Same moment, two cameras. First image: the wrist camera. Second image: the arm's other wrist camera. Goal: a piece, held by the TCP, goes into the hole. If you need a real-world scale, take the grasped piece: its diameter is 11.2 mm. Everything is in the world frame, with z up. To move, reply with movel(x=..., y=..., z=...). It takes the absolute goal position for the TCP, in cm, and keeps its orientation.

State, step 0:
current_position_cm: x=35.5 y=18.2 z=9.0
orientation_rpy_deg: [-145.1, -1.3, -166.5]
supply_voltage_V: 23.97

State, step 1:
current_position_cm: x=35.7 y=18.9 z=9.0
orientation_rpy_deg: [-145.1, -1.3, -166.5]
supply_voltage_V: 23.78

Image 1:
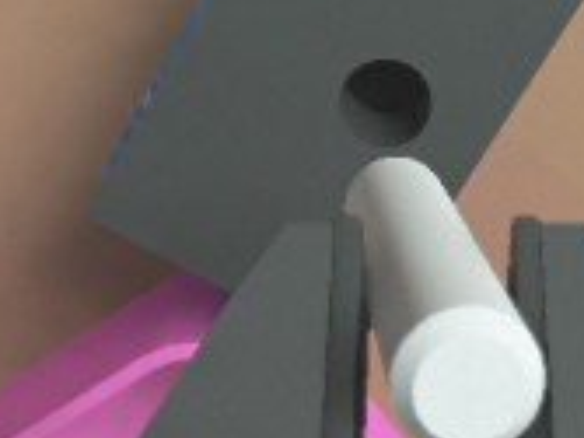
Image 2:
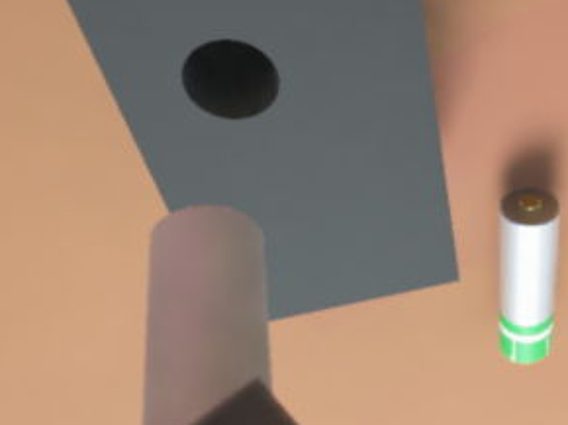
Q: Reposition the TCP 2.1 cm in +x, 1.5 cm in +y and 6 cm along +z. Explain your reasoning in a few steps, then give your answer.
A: Now at x=35.7 y=18.9 z=9.0
Move by x=2.1 y=1.5 z=6.0
x: 35.7 + 2.1 = 37.8
y: 18.9 + 1.5 = 20.4
z: 9.0 + 6.0 = 15.0
Final answer: movel(x=37.8, y=20.4, z=15.0)
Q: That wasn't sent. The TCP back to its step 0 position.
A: movel(x=35.5, y=18.2, z=9.0)
